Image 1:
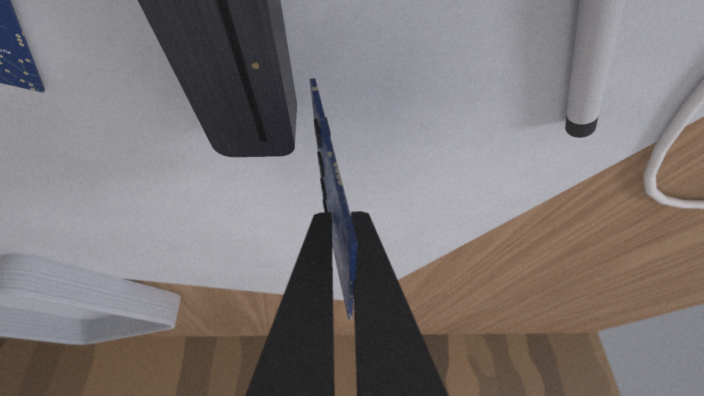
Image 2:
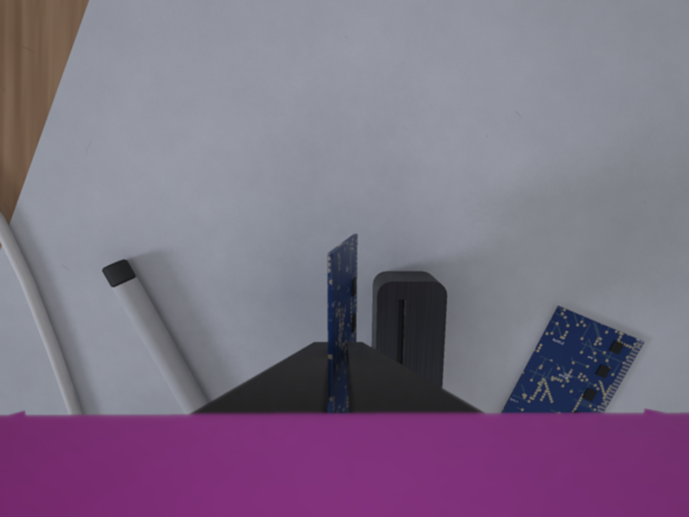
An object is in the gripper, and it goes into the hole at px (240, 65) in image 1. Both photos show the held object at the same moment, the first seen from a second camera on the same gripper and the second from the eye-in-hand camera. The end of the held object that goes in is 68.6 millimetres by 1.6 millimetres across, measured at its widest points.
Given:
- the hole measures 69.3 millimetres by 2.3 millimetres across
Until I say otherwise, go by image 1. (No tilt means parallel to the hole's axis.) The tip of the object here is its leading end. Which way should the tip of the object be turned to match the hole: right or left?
Right
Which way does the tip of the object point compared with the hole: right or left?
Left
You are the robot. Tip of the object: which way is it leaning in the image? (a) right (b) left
b
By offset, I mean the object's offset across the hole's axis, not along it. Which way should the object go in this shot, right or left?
It should go left.
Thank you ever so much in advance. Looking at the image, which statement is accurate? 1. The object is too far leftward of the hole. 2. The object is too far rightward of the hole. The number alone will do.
2
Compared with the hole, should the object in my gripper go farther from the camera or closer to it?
It should go closer to the camera.
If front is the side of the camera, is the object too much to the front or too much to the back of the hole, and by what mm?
Too much to the back, 25.9 mm.
